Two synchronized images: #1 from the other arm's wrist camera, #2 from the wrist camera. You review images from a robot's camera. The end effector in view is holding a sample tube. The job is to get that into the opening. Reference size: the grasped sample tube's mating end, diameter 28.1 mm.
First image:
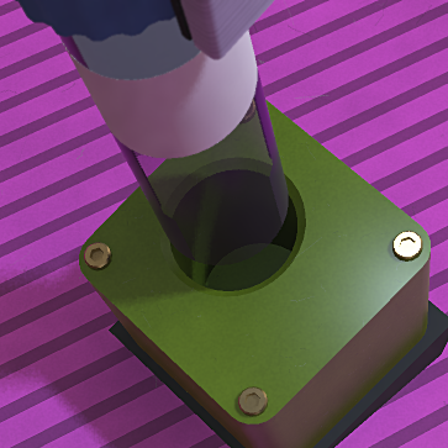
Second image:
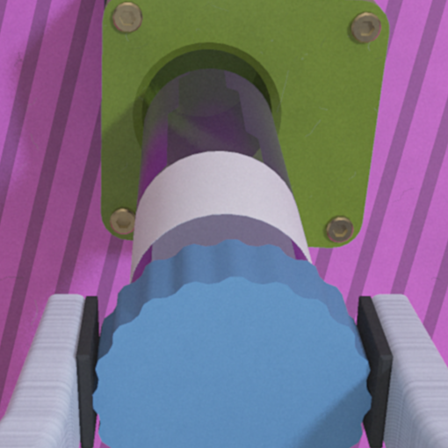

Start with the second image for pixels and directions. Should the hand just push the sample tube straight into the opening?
Yes. It's lined up and straight, so guide it straight in.

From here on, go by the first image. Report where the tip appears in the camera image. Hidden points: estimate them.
(224, 206)

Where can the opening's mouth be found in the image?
(231, 226)

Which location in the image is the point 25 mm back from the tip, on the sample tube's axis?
(204, 153)

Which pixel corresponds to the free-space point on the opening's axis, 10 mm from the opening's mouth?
(224, 208)

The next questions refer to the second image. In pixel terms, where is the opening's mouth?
(207, 117)

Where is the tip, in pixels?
(208, 131)

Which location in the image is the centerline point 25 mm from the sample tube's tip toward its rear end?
(212, 173)

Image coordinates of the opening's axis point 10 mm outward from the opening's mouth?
(208, 131)

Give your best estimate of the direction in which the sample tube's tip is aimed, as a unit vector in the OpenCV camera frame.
[0.00, -0.47, 0.88]

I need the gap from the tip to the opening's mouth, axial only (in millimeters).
10.9

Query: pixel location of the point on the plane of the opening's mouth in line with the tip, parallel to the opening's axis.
(207, 116)

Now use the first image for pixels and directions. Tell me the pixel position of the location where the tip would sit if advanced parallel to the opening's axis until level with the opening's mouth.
(231, 225)
